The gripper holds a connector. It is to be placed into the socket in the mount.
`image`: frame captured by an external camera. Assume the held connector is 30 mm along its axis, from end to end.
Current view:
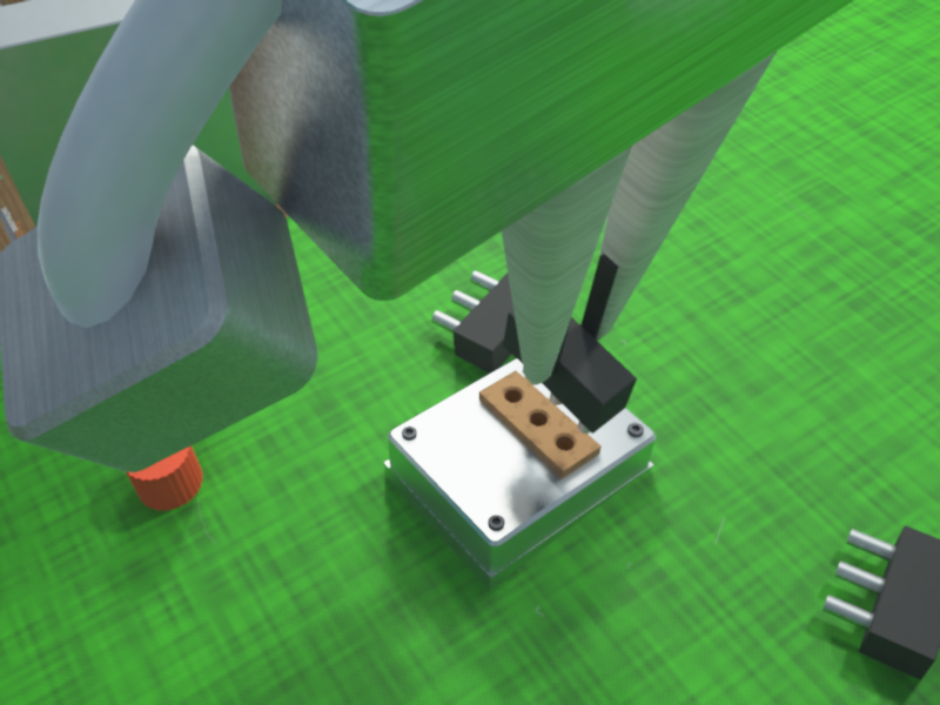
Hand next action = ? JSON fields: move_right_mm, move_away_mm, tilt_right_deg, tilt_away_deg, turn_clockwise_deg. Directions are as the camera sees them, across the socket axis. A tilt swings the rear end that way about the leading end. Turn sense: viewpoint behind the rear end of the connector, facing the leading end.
{"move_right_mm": -4.8, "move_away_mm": 4.4, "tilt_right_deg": -3, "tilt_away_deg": 12, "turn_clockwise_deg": 3}

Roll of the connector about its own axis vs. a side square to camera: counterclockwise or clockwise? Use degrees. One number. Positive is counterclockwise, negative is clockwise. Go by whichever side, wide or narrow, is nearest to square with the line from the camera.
-33
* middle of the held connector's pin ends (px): [557, 398]
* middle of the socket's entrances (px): [538, 417]
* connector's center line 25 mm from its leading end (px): [569, 353]
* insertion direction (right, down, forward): [-0.03, 0.70, 0.71]
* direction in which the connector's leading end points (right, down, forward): [-0.06, 0.53, 0.84]
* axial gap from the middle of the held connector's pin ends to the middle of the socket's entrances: 14.8 mm
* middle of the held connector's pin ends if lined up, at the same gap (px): [542, 385]
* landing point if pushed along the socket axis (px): [552, 430]
